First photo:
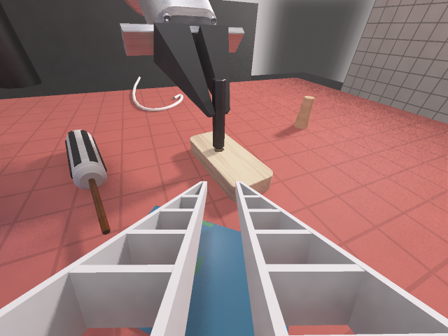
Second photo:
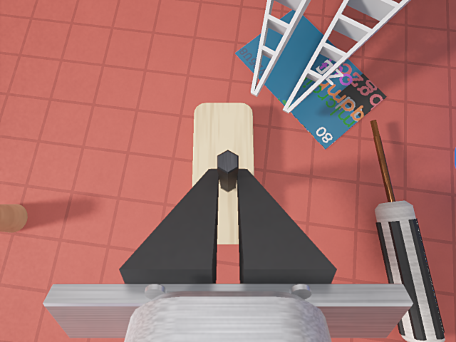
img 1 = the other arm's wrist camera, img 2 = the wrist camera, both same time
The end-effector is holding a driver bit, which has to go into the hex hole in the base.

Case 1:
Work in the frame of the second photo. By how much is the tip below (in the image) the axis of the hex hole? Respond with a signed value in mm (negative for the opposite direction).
0
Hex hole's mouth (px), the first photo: (218, 149)
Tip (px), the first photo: (218, 146)
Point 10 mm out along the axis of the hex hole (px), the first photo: (218, 138)
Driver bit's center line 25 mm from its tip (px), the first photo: (218, 117)
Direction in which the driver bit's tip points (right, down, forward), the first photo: [-0.03, 0.79, 0.62]
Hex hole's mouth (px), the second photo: (228, 184)
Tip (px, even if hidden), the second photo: (228, 183)
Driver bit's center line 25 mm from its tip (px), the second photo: (228, 174)
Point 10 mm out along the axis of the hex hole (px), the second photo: (228, 181)
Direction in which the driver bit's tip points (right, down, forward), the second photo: [0.00, 0.20, 0.98]
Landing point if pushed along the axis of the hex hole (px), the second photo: (228, 184)
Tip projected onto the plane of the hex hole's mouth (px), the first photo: (218, 149)
